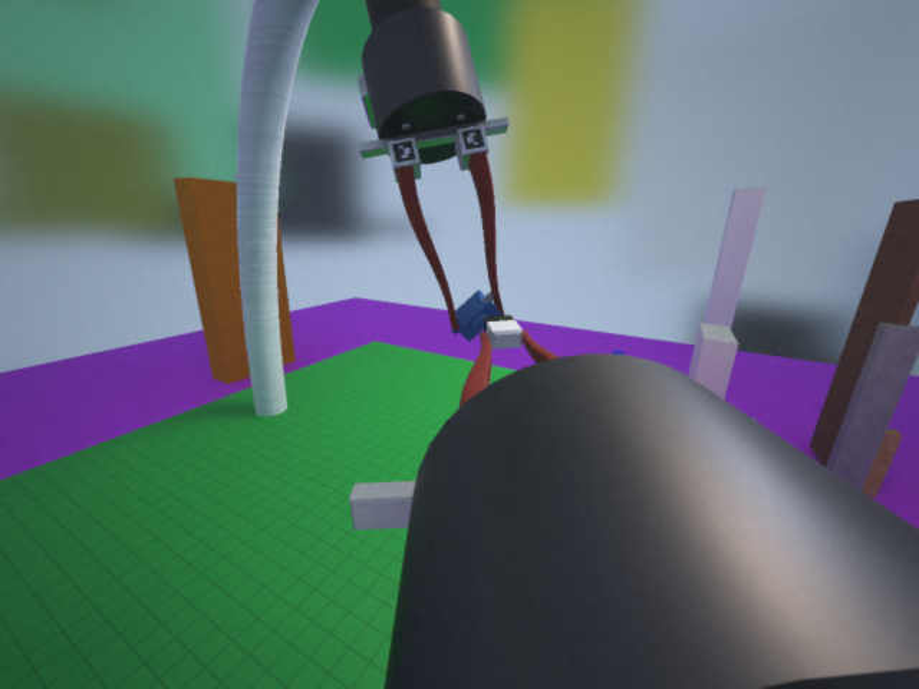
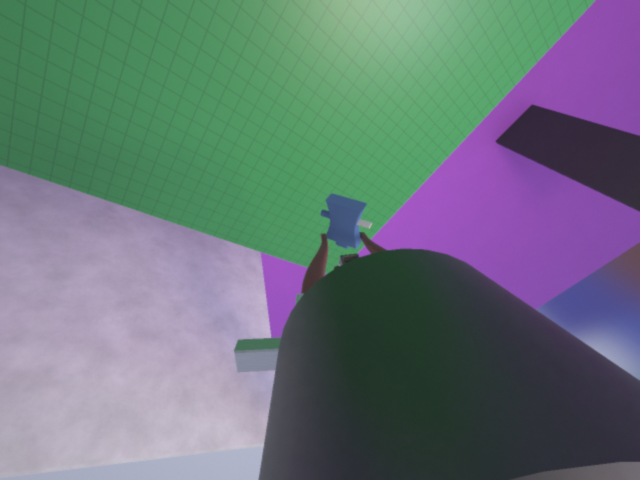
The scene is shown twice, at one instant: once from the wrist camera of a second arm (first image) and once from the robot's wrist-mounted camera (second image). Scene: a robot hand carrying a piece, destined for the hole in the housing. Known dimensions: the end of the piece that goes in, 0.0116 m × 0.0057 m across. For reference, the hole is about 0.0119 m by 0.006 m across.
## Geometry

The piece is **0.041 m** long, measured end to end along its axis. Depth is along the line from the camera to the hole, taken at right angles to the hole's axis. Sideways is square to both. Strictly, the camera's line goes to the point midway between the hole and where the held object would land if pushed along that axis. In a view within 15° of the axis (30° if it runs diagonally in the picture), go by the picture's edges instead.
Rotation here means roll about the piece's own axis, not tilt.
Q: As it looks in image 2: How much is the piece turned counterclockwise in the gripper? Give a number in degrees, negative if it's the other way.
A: -31
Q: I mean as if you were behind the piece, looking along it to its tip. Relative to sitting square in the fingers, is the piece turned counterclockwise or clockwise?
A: Clockwise
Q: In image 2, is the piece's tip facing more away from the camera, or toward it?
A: Away
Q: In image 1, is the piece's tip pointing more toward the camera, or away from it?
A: Toward
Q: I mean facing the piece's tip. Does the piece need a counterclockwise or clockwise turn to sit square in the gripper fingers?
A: Clockwise
